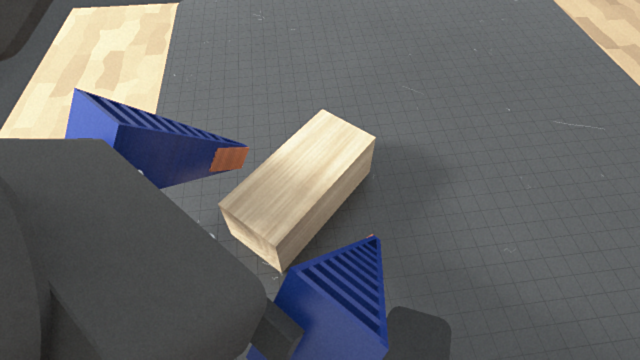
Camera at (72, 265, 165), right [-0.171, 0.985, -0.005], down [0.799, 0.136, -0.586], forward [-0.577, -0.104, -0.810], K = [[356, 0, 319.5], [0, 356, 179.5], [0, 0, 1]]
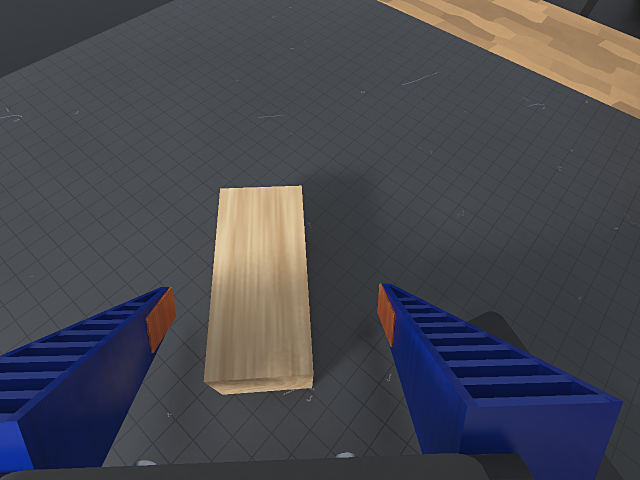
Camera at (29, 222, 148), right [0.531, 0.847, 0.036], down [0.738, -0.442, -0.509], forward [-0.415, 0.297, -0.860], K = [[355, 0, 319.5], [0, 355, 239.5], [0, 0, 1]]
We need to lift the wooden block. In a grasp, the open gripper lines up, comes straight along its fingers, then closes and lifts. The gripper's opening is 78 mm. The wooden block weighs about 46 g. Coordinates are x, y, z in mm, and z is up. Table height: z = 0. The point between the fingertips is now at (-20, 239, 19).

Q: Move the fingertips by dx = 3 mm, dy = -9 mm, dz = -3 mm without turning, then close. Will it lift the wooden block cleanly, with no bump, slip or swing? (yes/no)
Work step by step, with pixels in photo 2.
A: Open fingertips: (156, 323) and (363, 318)
Their height above the table: 16 mm
Way in: clear.
The fingers overlap it by 26 mm from their tips.
Width at the pads: 34 mm
Once gripped, the pads press on it head-on.
Weight: about 46 g
Center of mass: (264, 284)
The pads can hold that.
Answer: yes

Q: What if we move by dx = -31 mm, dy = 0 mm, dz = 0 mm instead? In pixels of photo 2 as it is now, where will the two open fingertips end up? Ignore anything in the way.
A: (147, 242) and (335, 240)
